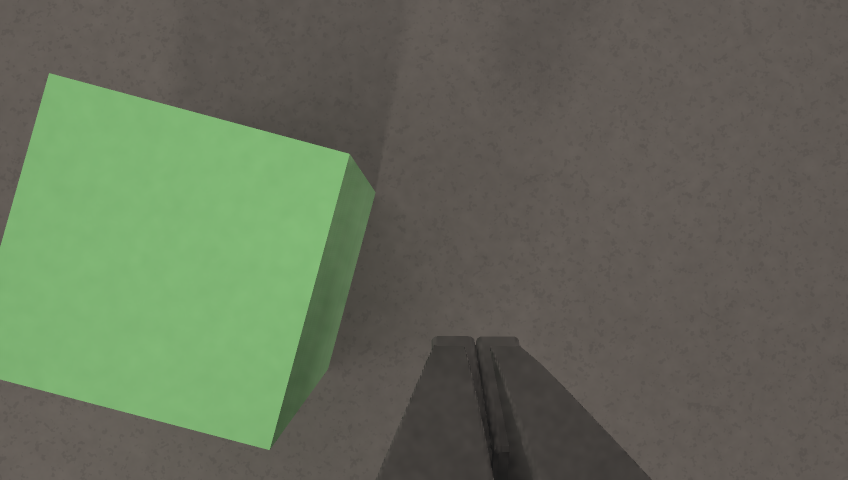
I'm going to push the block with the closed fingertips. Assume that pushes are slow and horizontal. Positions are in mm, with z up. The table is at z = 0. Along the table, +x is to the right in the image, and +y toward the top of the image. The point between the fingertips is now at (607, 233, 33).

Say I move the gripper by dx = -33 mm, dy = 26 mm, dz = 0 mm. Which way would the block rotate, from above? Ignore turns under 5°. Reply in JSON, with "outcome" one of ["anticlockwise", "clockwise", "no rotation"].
{"outcome": "anticlockwise"}
